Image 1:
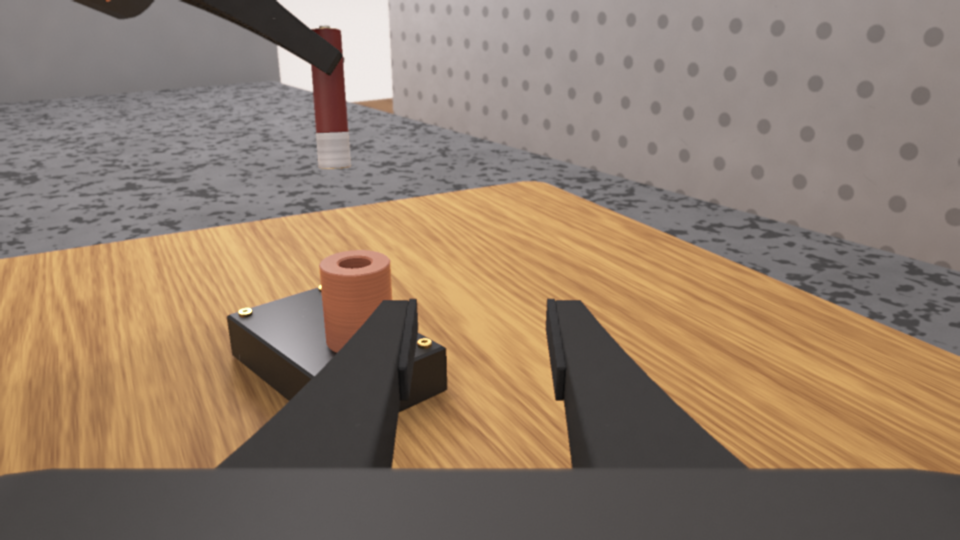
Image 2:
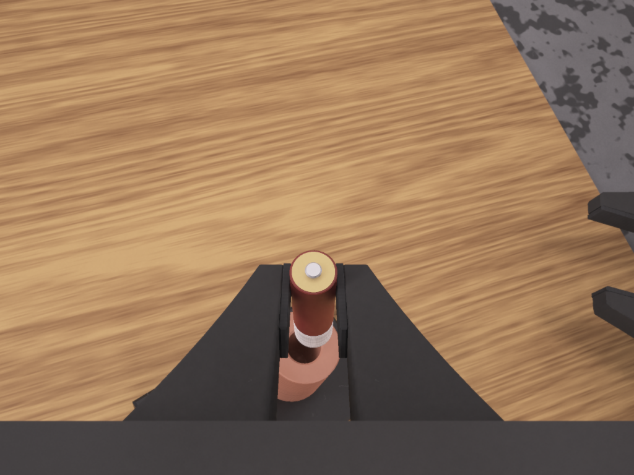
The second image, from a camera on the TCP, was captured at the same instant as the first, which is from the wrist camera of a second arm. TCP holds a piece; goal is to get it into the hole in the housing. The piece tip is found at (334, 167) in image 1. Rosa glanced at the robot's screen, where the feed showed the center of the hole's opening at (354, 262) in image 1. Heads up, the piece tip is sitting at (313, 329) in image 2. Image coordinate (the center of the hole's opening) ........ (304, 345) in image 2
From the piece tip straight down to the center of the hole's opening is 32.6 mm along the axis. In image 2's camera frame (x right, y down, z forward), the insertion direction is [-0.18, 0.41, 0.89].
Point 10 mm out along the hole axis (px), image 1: (352, 234)
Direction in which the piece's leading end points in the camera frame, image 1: [0.03, 0.98, 0.20]
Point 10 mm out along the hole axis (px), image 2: (309, 337)
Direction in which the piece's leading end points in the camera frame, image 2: [0.00, 0.42, 0.91]
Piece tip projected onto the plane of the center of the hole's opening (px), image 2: (294, 358)
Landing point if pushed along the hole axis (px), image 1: (342, 259)

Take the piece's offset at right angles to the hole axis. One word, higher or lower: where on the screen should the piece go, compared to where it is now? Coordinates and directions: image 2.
higher

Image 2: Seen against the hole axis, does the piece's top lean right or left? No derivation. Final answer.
Left

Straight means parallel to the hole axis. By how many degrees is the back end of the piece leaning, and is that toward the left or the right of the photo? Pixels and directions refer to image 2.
10°, toward the left.

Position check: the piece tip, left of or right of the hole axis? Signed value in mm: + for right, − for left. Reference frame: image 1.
-4.2
